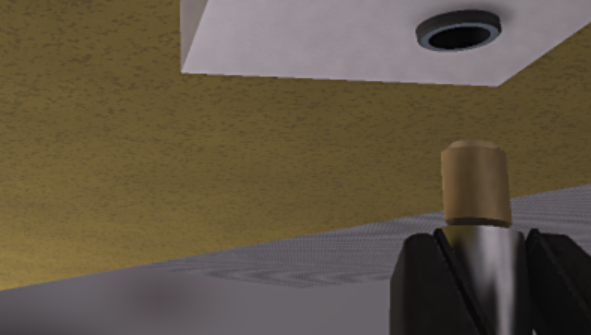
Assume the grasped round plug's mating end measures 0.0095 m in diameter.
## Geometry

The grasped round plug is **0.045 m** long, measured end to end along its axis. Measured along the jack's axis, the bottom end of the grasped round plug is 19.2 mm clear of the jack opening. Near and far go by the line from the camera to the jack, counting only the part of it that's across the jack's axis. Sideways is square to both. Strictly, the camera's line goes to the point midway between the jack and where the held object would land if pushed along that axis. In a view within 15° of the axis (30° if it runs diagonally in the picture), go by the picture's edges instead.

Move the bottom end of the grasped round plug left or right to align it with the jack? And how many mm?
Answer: 0.9 mm right
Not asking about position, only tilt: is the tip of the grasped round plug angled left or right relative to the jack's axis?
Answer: Right
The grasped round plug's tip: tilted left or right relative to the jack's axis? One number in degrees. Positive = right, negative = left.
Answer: 6
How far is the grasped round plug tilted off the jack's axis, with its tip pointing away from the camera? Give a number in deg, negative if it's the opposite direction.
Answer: -1
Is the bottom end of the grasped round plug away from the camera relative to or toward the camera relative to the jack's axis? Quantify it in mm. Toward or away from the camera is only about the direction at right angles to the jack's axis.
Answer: 0.0 mm
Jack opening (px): [458, 37]
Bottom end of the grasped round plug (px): [472, 145]
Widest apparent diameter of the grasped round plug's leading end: 45 px
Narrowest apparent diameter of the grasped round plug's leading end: 11 px
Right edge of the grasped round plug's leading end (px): [495, 145]
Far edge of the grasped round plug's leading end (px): [473, 150]
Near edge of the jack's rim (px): [457, 26]
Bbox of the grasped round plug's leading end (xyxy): [450, 139, 495, 150]
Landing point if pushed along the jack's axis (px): [453, 38]
